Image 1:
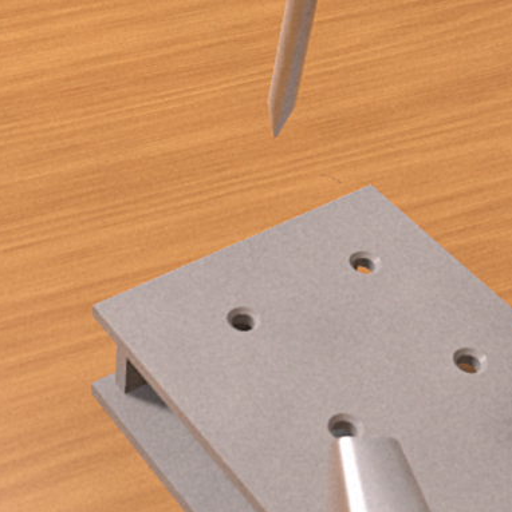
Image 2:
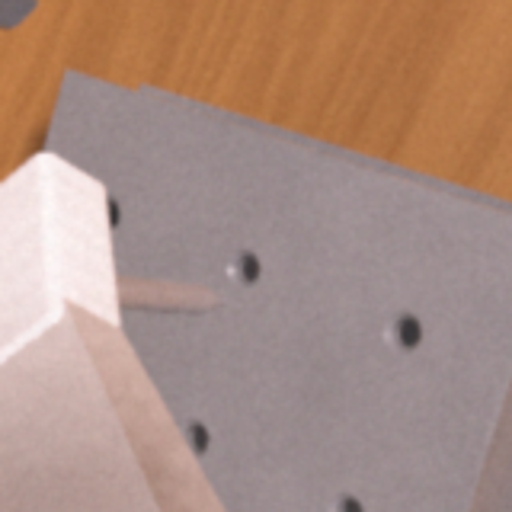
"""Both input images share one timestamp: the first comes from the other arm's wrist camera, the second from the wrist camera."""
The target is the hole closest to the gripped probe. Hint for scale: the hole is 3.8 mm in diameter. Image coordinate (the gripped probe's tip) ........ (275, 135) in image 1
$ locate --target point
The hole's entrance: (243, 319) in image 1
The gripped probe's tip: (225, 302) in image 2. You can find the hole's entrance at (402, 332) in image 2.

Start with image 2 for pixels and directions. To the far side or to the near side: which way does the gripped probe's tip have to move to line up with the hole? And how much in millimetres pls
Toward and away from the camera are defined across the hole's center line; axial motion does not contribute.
1.6 mm to the near side
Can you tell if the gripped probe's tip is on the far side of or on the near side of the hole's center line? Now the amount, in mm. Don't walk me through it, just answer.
1.6 mm to the far side
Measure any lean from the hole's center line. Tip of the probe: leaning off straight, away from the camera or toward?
Toward
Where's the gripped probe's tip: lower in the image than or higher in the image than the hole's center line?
Higher
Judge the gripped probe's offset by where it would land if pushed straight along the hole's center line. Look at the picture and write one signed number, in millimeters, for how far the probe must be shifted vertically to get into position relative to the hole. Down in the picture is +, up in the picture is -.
+3.2 mm
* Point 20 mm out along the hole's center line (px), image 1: (260, 224)
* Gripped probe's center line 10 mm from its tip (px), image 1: (287, 72)
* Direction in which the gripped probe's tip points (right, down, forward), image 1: [-0.06, 0.58, 0.81]
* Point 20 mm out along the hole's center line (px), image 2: (322, 332)
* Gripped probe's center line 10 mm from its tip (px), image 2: (171, 297)
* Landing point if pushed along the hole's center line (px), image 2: (390, 307)
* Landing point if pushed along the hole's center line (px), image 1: (240, 335)
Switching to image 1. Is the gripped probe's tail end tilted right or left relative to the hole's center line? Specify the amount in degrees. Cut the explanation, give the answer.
1 degree right
